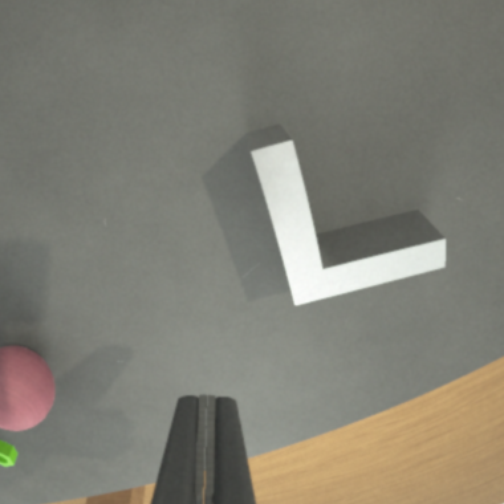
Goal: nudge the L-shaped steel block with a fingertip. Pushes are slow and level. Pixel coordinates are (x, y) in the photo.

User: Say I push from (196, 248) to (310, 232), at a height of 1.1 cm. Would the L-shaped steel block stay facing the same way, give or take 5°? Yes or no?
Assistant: Yes

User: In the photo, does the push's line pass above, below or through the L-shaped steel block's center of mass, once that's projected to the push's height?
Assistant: Through it

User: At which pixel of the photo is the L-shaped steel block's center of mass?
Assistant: (331, 231)

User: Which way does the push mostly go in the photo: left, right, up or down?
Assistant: right
